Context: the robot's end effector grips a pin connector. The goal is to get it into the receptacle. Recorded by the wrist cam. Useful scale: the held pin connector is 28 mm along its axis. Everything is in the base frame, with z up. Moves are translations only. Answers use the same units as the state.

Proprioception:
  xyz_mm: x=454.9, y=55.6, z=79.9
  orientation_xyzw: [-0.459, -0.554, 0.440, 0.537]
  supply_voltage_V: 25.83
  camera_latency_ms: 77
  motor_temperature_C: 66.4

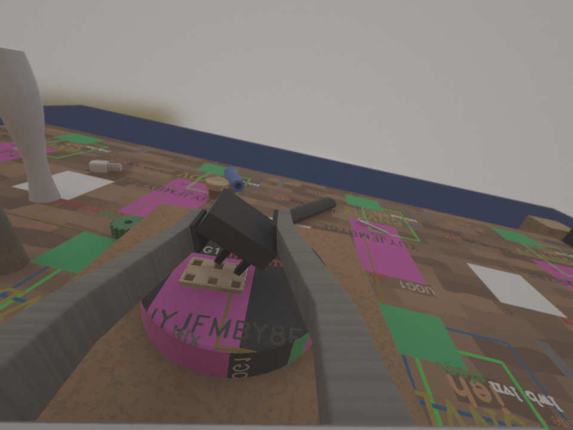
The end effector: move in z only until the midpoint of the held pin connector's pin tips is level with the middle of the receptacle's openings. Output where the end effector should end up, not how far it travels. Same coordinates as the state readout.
x=454.9, y=55.6, z=70.2
